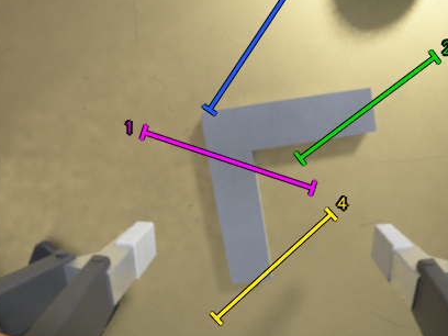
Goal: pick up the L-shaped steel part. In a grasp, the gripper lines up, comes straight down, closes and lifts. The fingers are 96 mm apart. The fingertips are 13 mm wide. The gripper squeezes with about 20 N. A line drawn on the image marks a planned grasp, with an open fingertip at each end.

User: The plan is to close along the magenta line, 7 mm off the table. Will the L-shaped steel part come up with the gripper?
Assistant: Yes.
